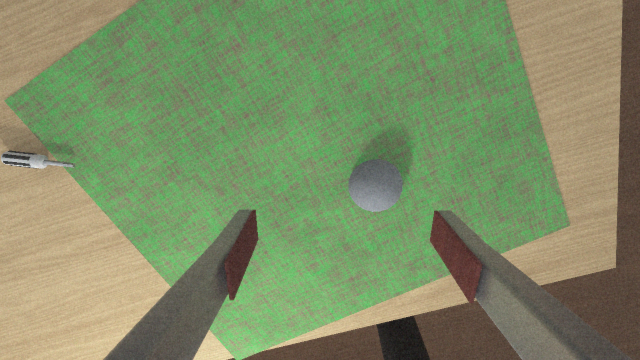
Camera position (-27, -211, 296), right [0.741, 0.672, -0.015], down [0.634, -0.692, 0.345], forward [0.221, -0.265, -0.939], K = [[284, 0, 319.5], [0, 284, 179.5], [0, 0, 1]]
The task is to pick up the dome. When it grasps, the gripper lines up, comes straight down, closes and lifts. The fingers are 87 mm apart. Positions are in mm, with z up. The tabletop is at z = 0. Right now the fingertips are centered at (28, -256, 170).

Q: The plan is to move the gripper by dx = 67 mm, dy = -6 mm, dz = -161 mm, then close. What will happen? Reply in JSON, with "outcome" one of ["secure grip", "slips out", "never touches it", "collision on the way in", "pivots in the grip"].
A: {"outcome": "secure grip"}

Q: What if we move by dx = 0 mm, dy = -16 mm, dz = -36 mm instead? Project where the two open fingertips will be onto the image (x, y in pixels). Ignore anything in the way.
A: (254, 213) and (392, 213)

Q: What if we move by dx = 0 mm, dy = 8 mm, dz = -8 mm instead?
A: (270, 207) and (438, 207)

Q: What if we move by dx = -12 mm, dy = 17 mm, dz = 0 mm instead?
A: (258, 186) and (442, 187)

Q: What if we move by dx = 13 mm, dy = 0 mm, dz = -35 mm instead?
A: (285, 209) and (424, 209)
